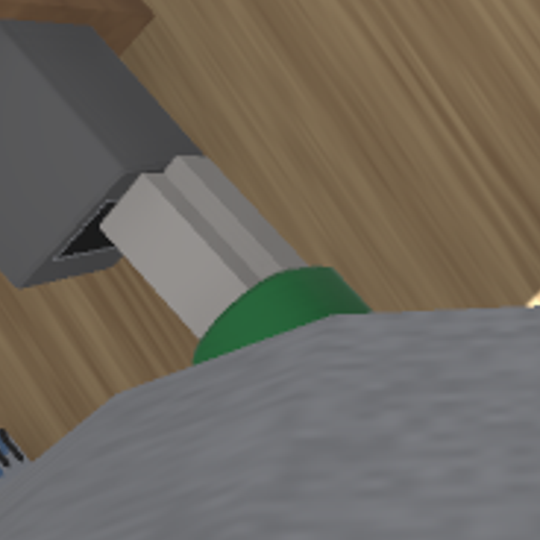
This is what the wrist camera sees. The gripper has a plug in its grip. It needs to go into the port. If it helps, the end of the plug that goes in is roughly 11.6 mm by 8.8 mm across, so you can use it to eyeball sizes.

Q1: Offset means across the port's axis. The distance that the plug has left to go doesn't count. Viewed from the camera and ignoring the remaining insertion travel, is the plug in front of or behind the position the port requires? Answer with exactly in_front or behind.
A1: in_front

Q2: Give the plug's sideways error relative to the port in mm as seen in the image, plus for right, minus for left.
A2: +4.2 mm

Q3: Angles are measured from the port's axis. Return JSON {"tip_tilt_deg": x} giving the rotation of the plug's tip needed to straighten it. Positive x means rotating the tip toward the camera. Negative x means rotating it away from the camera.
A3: {"tip_tilt_deg": 6.4}
